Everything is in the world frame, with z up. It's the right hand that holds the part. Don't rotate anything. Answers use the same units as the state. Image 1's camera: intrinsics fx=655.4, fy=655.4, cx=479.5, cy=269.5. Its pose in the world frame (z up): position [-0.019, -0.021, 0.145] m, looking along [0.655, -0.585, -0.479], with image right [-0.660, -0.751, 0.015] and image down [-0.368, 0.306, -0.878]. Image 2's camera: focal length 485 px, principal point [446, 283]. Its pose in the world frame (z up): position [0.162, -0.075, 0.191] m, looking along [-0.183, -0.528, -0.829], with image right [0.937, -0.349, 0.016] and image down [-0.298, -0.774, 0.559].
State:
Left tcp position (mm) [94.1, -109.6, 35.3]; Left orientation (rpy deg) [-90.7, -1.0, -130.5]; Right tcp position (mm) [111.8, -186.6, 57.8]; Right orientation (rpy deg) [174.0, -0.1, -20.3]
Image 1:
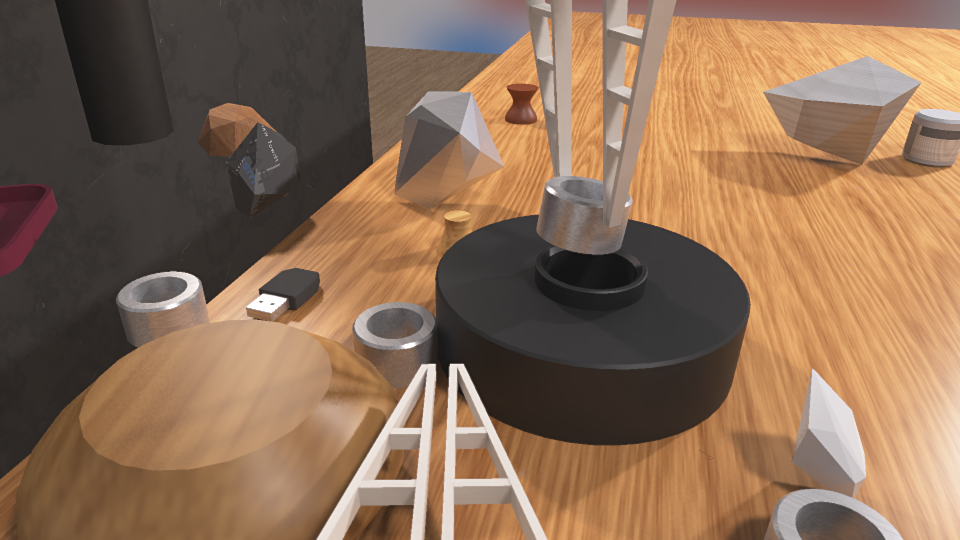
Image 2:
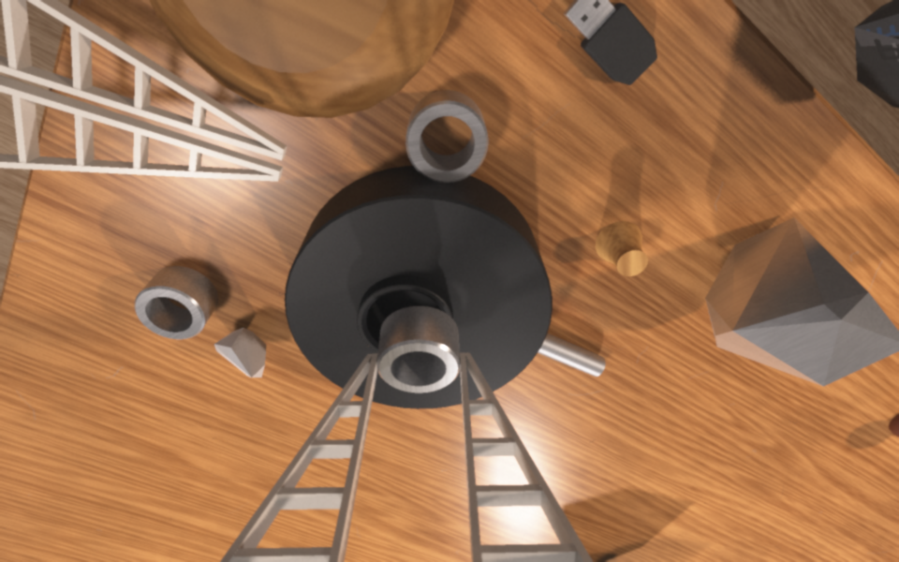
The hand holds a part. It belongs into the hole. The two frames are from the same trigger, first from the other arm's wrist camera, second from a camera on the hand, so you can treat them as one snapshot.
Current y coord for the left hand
-109.6 mm

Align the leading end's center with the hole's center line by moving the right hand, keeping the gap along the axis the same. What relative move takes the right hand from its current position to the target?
[-6.6, -0.1, 0.0]
